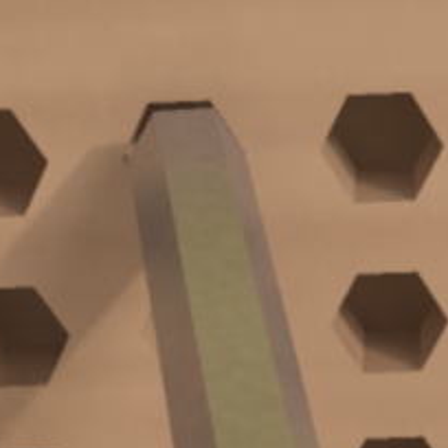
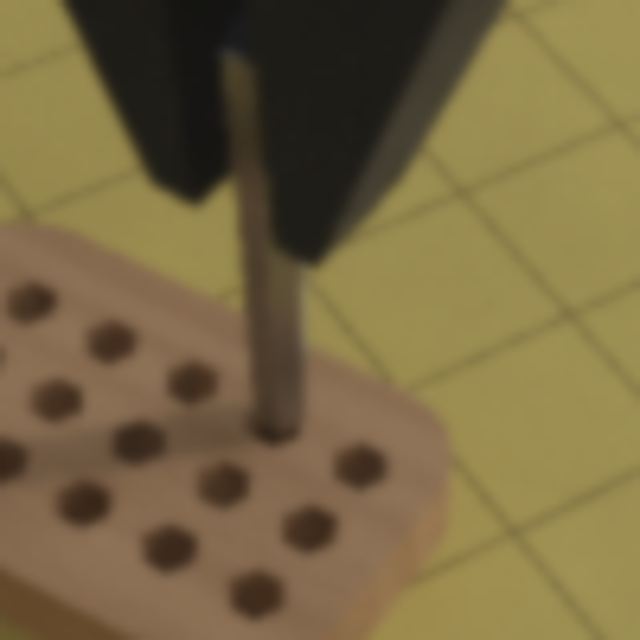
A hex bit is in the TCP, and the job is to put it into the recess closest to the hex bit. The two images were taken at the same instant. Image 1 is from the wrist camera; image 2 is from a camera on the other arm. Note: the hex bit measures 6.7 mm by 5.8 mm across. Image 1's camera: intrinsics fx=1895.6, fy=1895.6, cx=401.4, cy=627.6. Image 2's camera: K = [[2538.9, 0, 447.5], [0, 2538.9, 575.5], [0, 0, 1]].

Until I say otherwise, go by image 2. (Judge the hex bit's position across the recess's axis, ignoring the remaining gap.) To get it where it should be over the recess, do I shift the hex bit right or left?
left
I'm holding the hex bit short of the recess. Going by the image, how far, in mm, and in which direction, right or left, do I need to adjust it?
1 mm, left
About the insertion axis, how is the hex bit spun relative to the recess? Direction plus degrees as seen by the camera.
CW 2°
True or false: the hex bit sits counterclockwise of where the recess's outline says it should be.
False.
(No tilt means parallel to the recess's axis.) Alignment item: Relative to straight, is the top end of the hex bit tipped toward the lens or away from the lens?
The top end is tipped 19° toward the lens.
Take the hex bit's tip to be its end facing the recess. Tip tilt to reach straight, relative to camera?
19° toward the camera.
